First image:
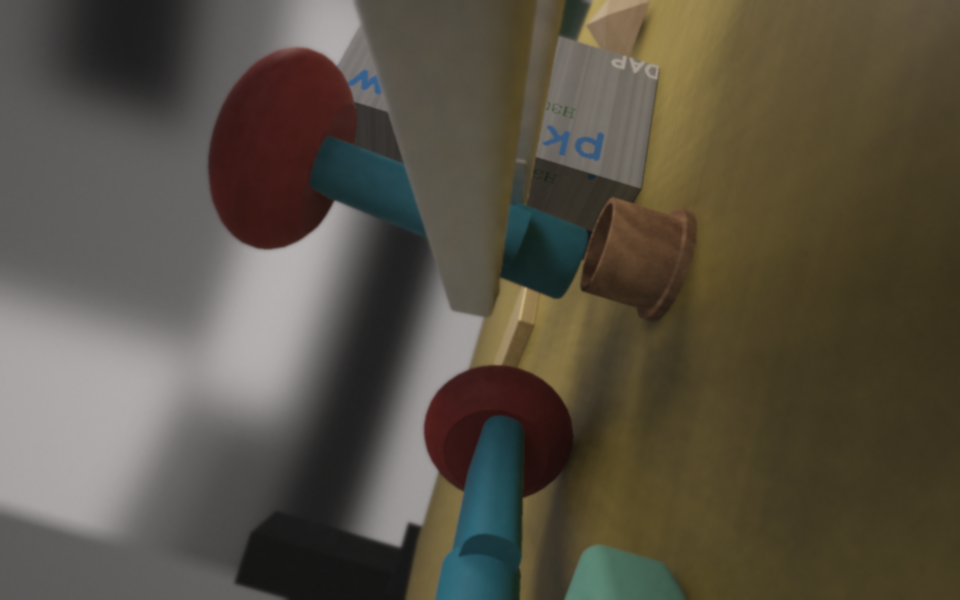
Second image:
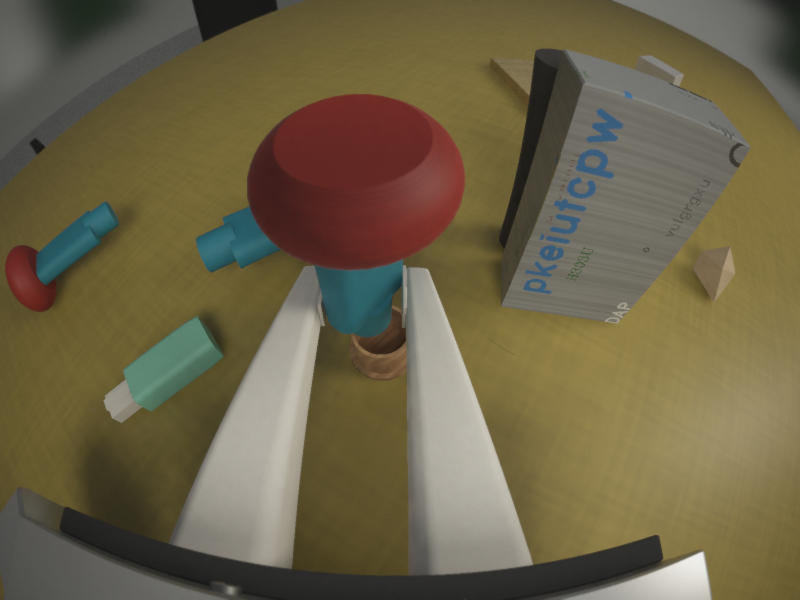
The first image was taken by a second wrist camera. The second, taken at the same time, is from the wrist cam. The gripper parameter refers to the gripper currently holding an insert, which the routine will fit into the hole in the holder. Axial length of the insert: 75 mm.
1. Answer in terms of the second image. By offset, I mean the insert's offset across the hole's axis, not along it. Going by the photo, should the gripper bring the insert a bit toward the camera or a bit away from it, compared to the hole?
A bit toward the camera, 4 mm.
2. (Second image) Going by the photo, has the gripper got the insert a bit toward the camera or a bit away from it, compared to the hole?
A bit away from the camera, 4 mm.
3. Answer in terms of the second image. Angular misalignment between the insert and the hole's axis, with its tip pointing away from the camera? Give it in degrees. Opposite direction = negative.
5
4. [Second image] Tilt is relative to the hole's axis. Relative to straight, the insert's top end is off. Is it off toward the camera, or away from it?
toward
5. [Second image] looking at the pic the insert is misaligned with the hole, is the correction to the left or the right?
to the right
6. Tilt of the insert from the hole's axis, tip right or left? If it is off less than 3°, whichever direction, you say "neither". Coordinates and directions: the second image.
neither
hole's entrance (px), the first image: [596, 244]
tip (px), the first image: [572, 265]
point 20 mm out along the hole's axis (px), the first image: [509, 218]
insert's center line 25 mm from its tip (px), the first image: [465, 223]
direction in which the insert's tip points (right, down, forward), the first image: [0.93, 0.36, 0.06]
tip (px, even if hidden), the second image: [367, 315]
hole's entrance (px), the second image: [381, 329]
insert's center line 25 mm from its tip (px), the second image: [363, 278]
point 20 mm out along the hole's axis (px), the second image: [378, 298]
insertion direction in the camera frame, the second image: [0.00, 0.53, 0.85]
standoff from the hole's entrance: 4 mm
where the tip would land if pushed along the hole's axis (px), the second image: [368, 321]
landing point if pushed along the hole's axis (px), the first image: [589, 270]
